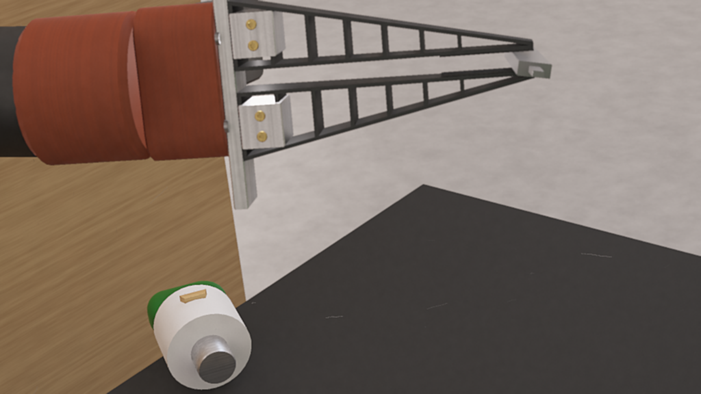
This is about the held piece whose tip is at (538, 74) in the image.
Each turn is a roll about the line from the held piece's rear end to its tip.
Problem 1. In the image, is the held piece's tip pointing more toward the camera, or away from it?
toward
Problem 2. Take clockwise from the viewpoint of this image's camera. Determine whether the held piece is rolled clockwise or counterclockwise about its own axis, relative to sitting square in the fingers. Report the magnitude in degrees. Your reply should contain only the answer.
11° clockwise
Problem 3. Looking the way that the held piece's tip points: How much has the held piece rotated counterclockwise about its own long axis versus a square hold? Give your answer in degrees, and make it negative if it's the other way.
11
